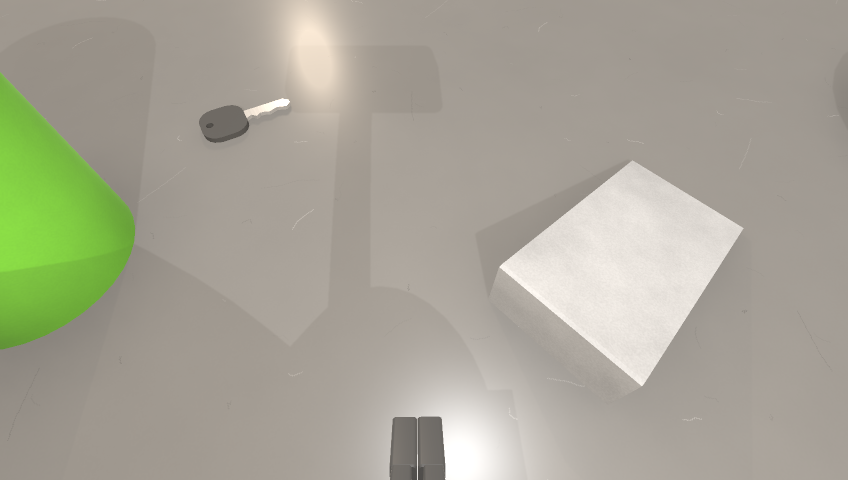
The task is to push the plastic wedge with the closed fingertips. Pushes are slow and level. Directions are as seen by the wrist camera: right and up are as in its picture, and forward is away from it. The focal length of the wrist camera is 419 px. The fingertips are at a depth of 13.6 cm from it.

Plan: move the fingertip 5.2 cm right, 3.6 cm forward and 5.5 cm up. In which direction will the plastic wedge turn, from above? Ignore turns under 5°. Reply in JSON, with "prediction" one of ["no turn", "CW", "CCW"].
{"prediction": "CW"}

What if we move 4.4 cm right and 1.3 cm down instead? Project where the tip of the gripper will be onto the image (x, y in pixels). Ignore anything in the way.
(551, 466)

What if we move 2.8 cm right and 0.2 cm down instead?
(504, 433)

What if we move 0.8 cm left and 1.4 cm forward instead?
(396, 409)
